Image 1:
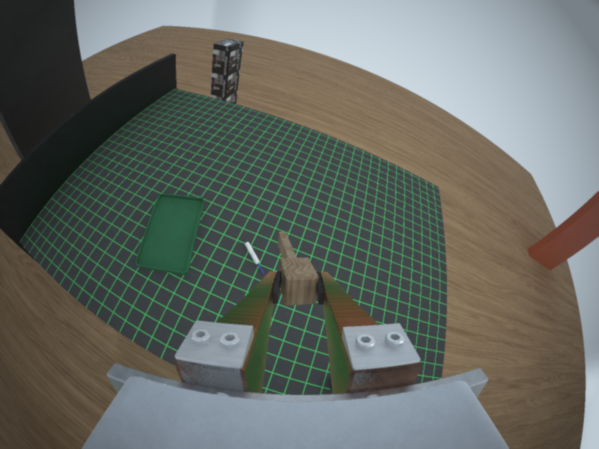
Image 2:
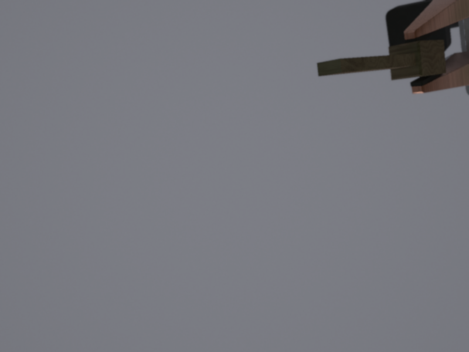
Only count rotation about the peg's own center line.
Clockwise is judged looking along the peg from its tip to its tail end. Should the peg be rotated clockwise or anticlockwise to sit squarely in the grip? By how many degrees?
clockwise, 3°
